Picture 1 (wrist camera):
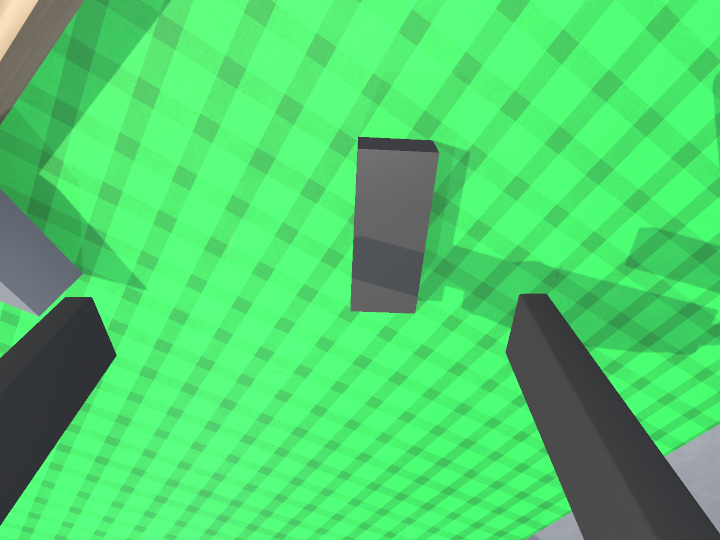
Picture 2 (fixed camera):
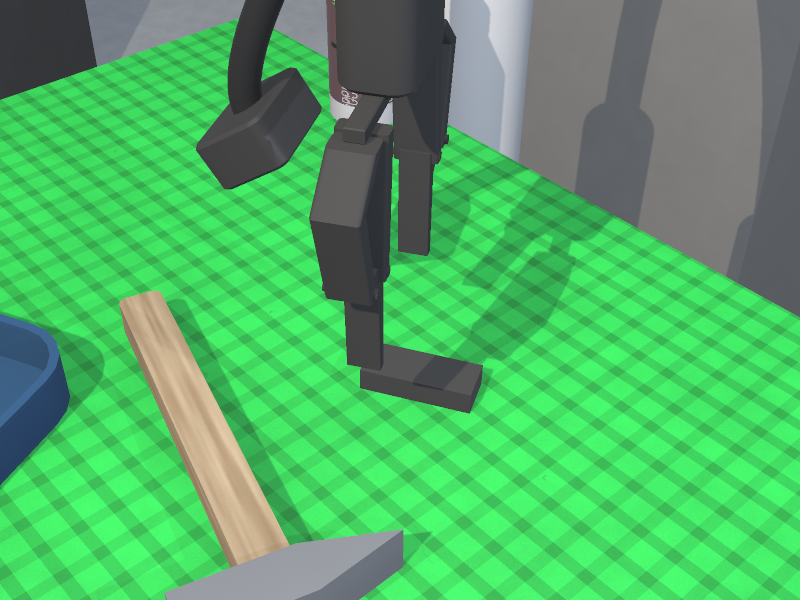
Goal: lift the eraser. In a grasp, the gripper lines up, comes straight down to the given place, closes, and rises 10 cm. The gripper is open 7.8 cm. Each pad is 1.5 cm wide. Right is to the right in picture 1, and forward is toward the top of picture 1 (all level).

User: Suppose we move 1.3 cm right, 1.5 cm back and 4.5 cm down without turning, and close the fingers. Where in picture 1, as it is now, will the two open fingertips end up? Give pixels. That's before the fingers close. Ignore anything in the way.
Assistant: [241, 268] and [500, 266]

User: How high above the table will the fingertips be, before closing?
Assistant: 2.1 cm

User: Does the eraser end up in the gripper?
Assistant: No
